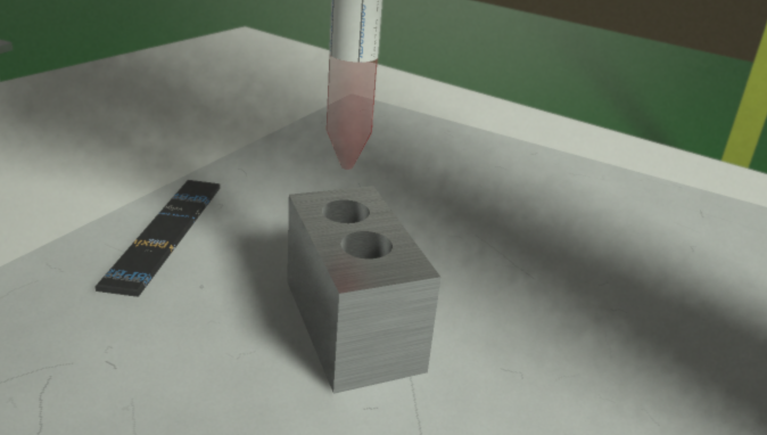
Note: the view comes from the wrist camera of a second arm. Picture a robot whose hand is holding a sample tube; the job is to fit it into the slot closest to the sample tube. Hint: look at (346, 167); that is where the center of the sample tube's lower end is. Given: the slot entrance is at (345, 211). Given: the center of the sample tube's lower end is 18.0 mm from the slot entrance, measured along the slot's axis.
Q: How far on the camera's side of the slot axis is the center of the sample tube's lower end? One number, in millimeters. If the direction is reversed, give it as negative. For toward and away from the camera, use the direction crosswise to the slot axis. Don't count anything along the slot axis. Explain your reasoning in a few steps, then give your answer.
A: Tip at (346, 167), slot at (345, 211)
Gap along the axis ≈ 18.0 mm
Pushed straight in, it lands at (344, 212)
Its miss has a component of 1.1 px toward the camera
Scale that way ≈ 1.38 px/mm
Offset = 1.1 / 1.38 = 0.8 mm
So: 0.8
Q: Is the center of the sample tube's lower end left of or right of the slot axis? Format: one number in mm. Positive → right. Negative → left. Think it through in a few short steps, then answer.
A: Tip at (346, 167), slot at (345, 211)
Gap along the axis ≈ 18.0 mm
Pushed straight in, it lands at (344, 212)
Its miss has a component of 1.5 px left
Scale that way ≈ 2.8 px/mm
Offset = 1.5 / 2.8 = 0.5 mm
So: -0.5
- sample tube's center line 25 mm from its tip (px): (351, 99)
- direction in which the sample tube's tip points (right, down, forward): [-0.10, 0.89, 0.45]
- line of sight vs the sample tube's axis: 64°
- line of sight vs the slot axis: 60°
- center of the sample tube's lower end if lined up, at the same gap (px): (348, 166)
